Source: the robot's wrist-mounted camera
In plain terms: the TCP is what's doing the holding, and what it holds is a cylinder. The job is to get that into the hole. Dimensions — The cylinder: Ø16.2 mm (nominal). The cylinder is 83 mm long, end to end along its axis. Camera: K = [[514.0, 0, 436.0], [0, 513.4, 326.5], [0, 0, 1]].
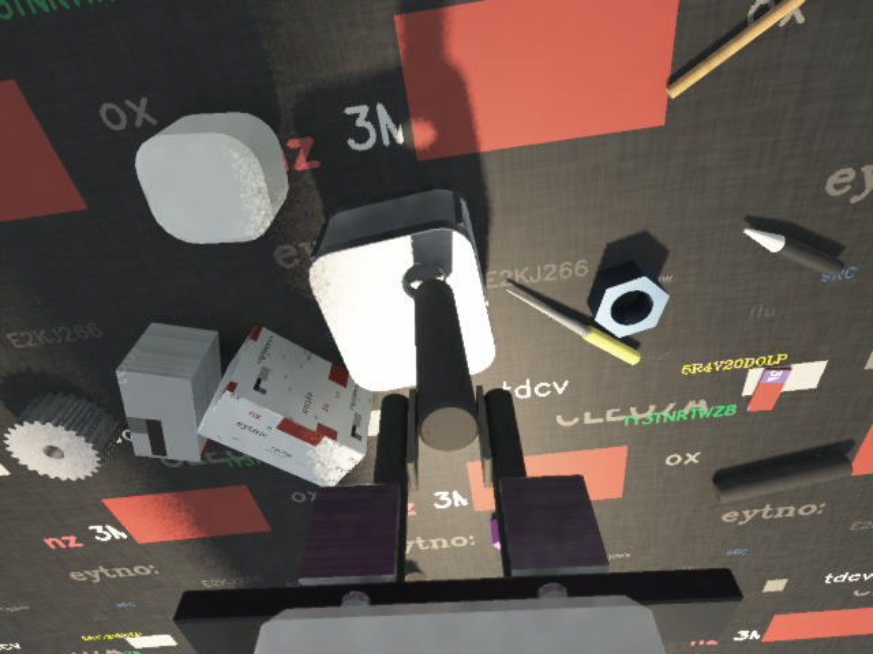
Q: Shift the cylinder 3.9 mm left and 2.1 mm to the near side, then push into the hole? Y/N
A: No. Tilt the cylinder's tail end 2° left and 8° to the far side, pivoting on its tip. Then make that move, and slide it straight in.
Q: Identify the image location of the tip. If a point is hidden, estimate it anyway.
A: (433, 296)
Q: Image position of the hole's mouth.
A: (424, 282)
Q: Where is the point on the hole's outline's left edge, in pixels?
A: (403, 282)
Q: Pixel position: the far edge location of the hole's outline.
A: (424, 299)
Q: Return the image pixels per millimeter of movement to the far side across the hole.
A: 2.1
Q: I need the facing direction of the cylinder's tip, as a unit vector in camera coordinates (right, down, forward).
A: [-0.05, -0.47, 0.88]
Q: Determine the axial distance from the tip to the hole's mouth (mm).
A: 7.0 mm
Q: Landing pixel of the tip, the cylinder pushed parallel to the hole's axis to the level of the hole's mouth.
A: (433, 287)
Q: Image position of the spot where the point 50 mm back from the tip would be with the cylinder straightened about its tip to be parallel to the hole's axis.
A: (435, 380)
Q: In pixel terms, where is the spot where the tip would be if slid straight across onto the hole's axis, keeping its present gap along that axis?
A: (423, 291)
